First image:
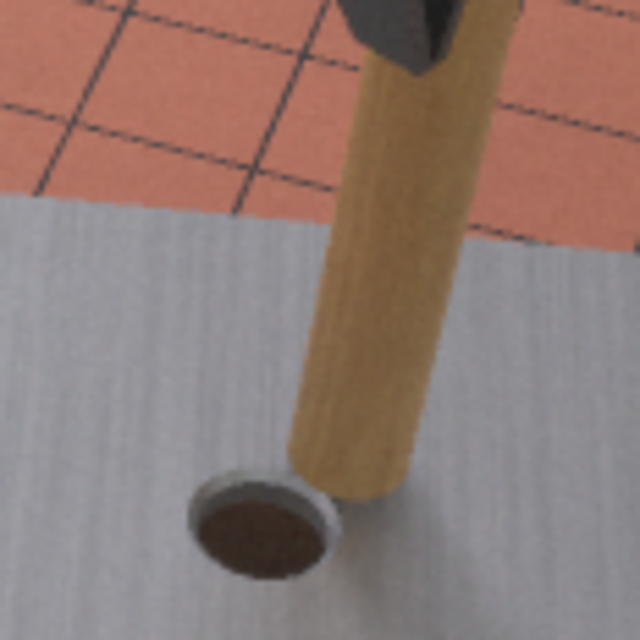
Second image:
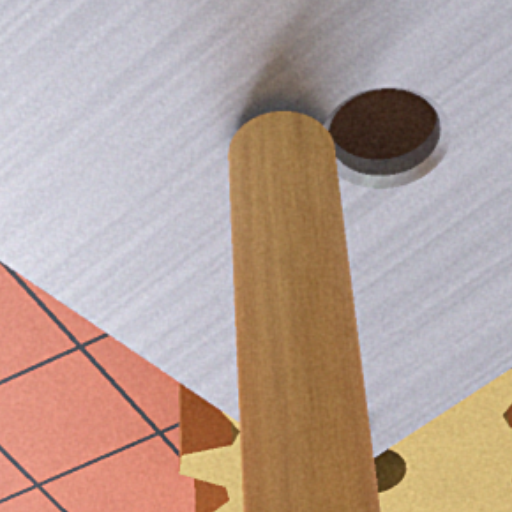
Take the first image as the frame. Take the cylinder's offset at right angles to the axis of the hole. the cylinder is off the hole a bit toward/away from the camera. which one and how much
away, 9.0 mm
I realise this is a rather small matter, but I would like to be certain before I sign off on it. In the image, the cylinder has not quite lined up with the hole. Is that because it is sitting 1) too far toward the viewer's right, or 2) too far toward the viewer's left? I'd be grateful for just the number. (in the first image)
1
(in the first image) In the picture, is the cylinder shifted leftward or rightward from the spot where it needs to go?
It's shifted rightward.
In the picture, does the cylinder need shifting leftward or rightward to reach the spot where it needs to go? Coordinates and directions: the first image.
It needs shifting leftward.
